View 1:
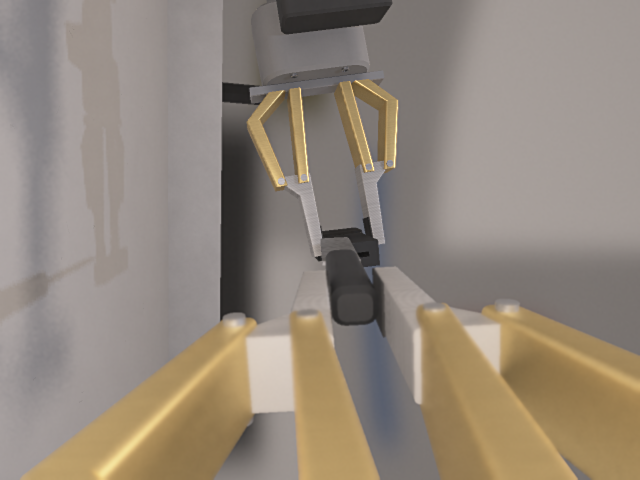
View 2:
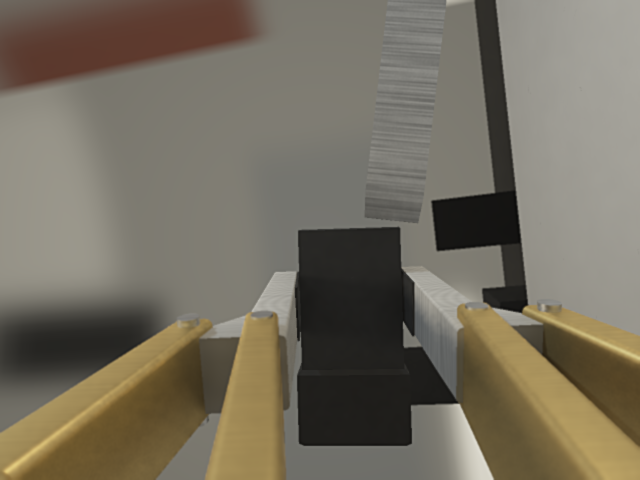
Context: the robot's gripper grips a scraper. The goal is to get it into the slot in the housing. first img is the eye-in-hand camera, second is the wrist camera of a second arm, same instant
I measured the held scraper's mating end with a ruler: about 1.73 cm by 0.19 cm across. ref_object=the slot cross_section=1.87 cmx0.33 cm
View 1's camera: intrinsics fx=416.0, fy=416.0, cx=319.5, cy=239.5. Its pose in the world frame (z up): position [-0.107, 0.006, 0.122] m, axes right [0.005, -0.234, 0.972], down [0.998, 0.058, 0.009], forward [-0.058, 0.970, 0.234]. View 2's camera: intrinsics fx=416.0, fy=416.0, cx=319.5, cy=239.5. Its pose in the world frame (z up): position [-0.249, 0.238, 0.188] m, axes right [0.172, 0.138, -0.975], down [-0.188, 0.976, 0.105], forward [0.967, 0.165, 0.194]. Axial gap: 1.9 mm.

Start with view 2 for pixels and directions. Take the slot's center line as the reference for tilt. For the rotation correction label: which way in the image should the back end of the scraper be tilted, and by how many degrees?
Left, 8°

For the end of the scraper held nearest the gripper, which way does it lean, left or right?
right

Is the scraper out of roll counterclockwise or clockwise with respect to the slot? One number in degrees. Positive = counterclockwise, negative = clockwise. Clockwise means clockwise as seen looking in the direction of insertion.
-2

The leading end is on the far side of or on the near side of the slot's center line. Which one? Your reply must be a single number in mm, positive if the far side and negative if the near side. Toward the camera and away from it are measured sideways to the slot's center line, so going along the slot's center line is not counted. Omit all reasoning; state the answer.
-12.0

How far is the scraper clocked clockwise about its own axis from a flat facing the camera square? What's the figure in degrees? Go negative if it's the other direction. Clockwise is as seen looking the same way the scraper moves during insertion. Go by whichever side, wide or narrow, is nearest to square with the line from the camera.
-3
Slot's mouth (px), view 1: (355, 255)
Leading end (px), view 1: (334, 238)
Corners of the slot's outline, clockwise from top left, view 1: (340, 254), (369, 251), (369, 256), (340, 259)
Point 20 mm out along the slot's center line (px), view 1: (363, 261)
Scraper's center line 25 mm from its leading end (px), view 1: (336, 245)
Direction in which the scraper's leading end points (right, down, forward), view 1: [-0.01, -0.15, 0.99]
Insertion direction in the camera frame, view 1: [-0.16, -0.12, 0.98]
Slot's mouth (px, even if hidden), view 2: (348, 228)
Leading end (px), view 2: (391, 220)
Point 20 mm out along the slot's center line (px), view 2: (346, 169)
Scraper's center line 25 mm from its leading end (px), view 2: (400, 137)
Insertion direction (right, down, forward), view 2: [0.03, 1.00, 0.00]
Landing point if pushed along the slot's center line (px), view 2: (391, 226)
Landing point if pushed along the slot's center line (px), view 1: (333, 238)

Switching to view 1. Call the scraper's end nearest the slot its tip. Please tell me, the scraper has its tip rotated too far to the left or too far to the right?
Too far to the right.

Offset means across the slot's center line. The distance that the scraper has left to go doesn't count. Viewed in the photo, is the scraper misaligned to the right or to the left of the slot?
Left

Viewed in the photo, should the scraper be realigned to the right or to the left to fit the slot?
Right
